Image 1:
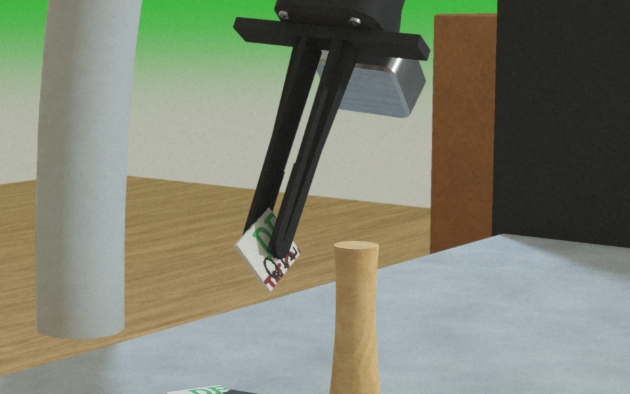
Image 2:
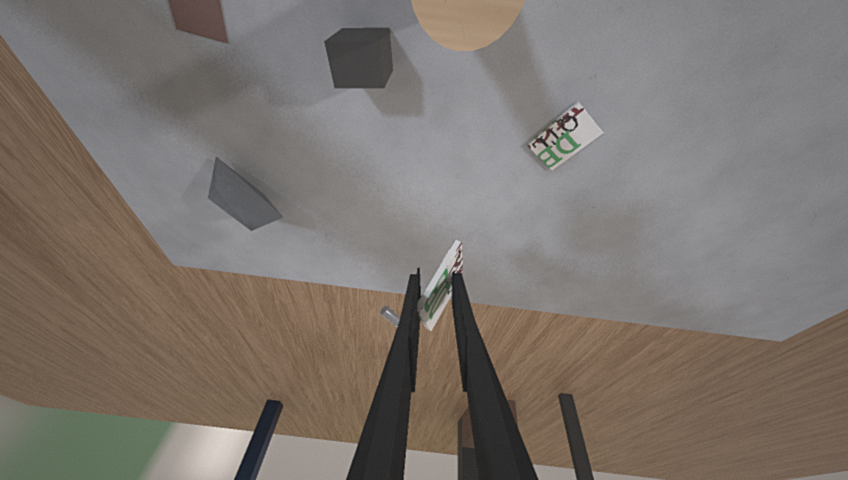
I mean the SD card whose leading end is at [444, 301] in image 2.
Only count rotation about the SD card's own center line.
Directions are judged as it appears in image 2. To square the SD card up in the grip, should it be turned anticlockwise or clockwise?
anticlockwise
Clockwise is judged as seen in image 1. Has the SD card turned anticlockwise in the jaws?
yes
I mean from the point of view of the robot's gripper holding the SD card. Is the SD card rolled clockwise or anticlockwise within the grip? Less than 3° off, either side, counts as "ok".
clockwise
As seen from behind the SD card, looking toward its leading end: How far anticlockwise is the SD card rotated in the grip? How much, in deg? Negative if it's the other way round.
-32
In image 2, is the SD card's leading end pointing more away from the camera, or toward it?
away
